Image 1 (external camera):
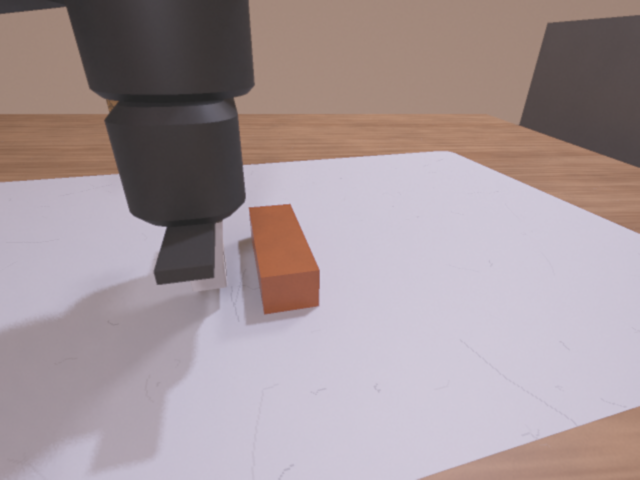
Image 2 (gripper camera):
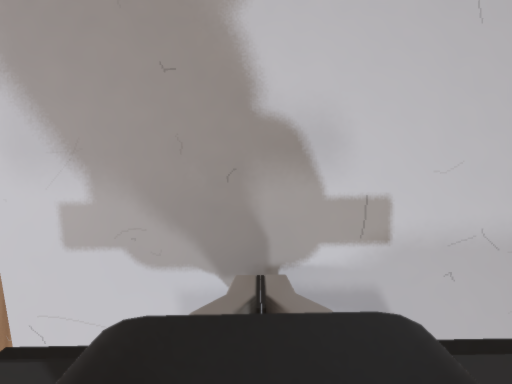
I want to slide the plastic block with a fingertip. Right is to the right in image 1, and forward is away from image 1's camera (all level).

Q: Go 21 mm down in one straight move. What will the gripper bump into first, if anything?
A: The table
